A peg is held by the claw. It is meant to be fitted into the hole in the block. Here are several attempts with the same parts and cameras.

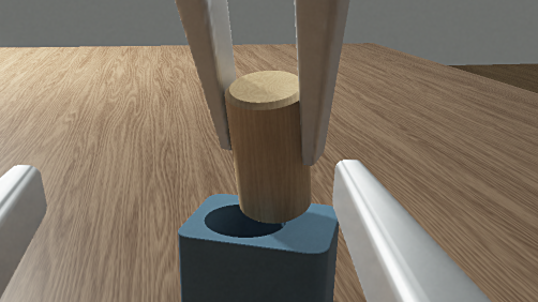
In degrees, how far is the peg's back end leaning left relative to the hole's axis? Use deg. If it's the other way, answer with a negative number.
6
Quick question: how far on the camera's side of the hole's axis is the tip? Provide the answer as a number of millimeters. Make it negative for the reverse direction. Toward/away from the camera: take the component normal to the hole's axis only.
-9.1
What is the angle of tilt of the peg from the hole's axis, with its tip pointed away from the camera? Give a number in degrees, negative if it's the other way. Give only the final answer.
15
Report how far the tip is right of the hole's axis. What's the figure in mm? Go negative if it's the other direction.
12.9
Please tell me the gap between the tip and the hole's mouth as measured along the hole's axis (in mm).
3.8 mm

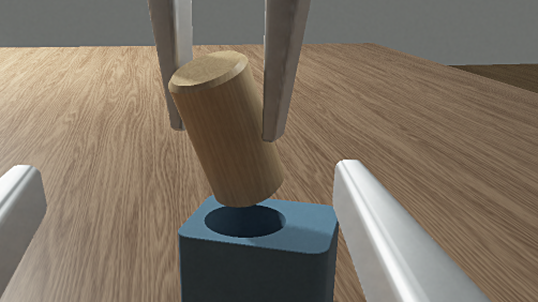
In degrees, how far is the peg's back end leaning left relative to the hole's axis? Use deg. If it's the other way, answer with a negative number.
18
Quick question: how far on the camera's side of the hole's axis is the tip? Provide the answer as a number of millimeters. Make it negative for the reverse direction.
-5.9
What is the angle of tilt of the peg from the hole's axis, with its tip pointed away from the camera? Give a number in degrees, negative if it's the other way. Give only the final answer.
13
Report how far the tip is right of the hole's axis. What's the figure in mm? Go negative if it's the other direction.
2.0
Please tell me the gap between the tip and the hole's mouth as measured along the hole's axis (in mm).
12.6 mm

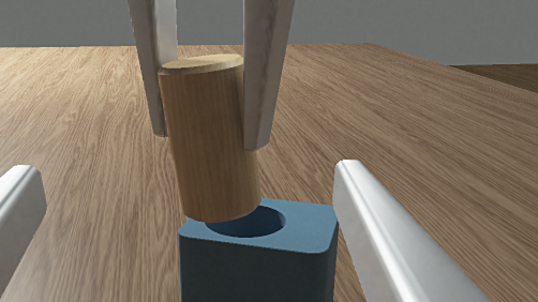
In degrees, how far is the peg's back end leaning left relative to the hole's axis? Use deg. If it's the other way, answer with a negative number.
7
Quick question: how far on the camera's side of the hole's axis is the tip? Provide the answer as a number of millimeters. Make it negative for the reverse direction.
17.5
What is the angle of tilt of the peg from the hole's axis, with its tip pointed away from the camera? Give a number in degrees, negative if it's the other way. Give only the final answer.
-1
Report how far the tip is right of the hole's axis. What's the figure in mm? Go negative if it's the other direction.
-9.3
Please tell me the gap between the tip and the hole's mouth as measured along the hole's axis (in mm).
13.0 mm

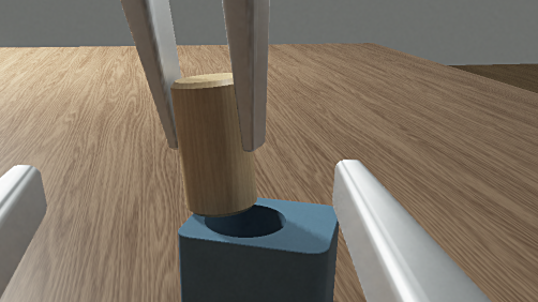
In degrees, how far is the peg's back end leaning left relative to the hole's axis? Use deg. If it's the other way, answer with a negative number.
6
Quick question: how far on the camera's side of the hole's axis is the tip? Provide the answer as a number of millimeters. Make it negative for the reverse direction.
-11.0
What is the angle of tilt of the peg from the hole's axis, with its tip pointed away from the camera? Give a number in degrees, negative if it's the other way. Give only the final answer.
-3
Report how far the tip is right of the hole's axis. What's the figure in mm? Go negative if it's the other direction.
-9.8
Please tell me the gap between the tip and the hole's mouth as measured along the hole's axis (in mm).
1.7 mm

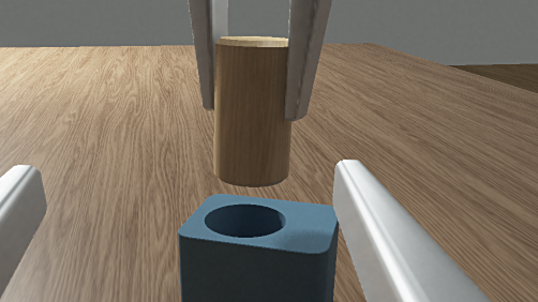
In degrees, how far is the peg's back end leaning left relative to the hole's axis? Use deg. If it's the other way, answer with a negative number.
-1
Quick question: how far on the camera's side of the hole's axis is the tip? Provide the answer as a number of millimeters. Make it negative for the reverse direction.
-4.3
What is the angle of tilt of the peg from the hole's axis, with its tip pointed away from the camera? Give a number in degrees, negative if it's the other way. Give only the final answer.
-3
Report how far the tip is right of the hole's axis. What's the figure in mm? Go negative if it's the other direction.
2.3
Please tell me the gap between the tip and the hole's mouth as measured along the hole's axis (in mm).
17.7 mm

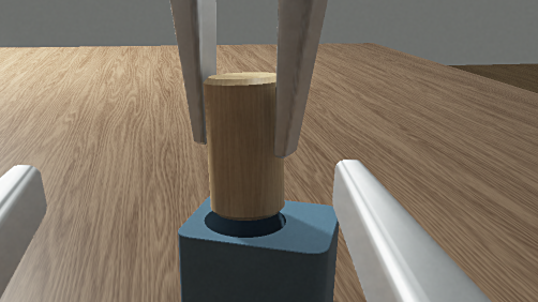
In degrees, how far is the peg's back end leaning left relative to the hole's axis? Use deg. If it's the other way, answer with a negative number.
3
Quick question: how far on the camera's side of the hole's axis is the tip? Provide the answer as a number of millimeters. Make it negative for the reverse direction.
-2.4
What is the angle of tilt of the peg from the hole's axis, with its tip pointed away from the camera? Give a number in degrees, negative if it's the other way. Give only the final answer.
-4
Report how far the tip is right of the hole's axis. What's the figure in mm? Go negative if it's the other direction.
1.2
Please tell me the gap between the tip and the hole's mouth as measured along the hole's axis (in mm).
3.7 mm

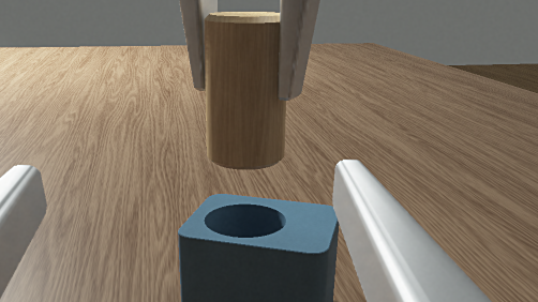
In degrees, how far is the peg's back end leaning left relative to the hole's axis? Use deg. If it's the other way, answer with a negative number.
0
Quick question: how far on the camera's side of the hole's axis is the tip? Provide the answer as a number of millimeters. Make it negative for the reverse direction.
0.0
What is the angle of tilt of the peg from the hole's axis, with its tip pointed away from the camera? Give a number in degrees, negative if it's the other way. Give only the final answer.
0
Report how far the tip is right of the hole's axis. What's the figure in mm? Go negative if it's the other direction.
0.0
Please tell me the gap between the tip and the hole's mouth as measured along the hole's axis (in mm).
27.0 mm

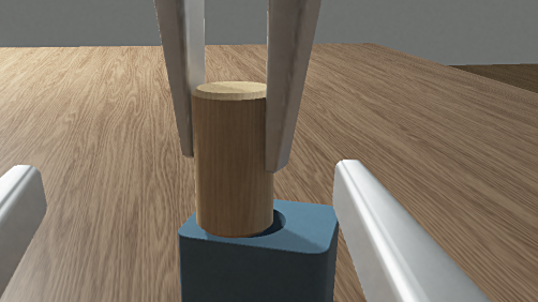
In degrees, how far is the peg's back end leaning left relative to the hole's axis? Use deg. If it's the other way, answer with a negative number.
1
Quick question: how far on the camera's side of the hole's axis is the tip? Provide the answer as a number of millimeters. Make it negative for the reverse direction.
7.5
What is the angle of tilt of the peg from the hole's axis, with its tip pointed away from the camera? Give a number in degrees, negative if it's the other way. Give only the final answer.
-1
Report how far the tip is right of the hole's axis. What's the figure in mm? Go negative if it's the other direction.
-4.2
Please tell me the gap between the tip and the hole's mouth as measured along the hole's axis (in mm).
1.4 mm
